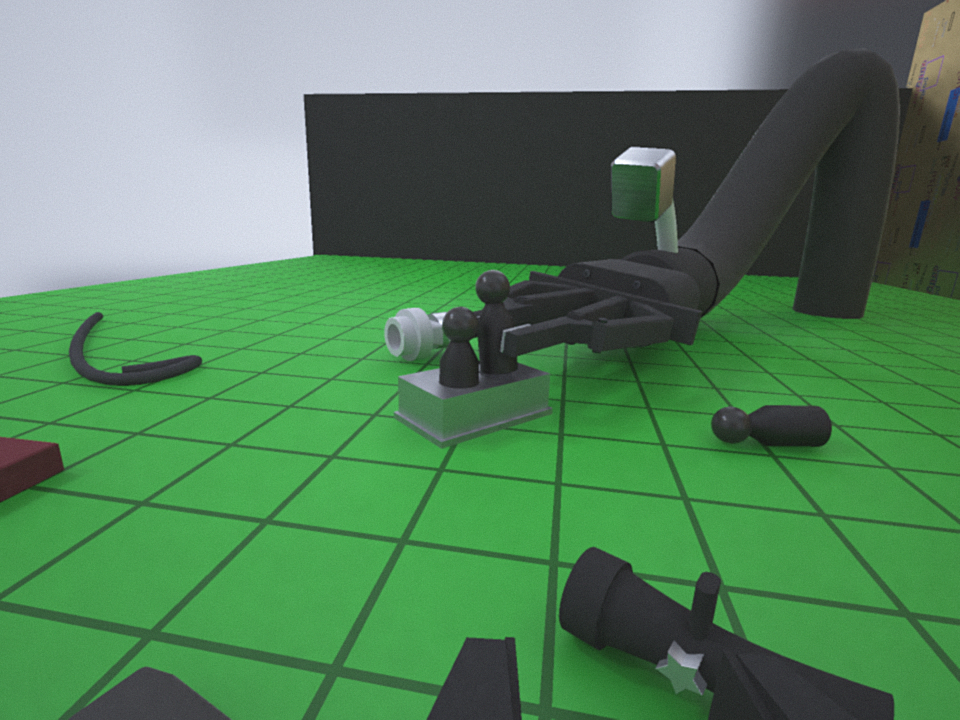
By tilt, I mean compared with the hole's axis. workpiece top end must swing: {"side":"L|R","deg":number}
{"side":"R","deg":7}

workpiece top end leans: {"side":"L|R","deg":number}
{"side":"L","deg":7}

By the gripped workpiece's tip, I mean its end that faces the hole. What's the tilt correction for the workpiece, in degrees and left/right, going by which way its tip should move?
7° left

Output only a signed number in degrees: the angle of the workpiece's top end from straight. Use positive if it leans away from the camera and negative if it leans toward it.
5

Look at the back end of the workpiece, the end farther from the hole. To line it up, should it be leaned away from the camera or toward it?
Toward it

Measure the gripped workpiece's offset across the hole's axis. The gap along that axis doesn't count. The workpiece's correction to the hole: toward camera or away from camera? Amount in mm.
Away from camera, 3 mm.

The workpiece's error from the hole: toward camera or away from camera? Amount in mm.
Toward camera, 3 mm.
